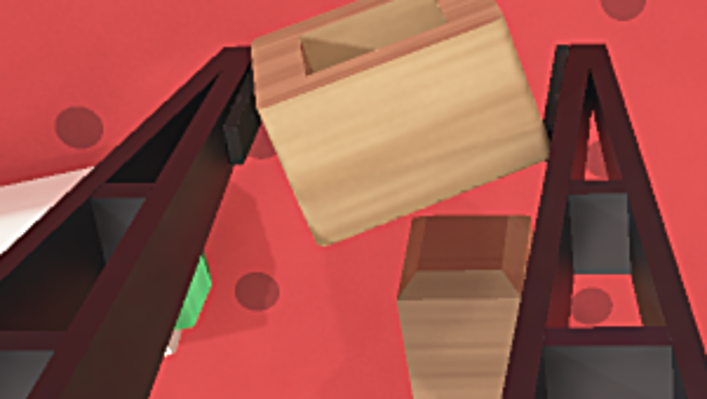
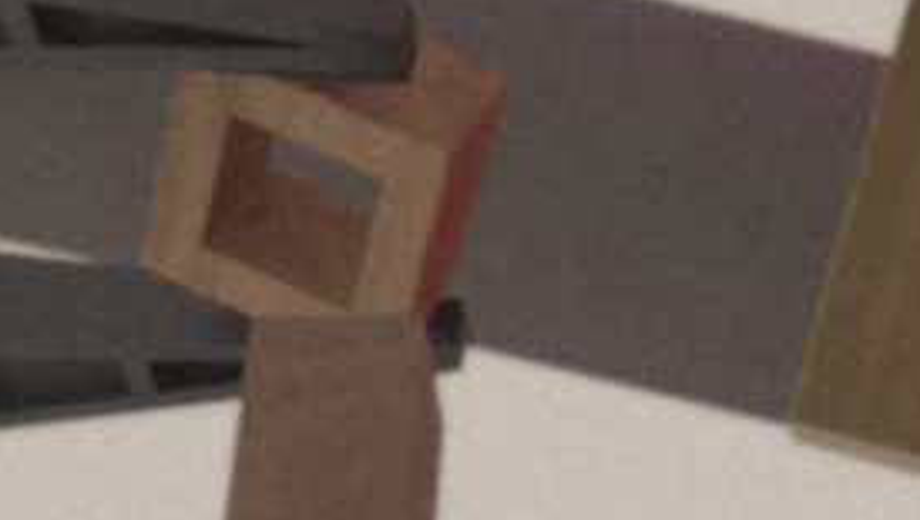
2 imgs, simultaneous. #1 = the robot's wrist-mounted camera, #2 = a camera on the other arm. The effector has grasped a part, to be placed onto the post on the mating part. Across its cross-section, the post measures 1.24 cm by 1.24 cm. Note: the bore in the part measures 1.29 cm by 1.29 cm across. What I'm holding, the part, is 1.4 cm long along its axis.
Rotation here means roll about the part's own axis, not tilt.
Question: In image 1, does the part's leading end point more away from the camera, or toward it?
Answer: Away

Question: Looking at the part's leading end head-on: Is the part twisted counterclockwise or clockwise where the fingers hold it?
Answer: Clockwise

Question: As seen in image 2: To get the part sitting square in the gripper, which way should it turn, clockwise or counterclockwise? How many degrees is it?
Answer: 16 degrees counterclockwise

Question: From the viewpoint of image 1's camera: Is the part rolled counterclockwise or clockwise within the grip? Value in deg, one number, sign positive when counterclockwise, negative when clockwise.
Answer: 16
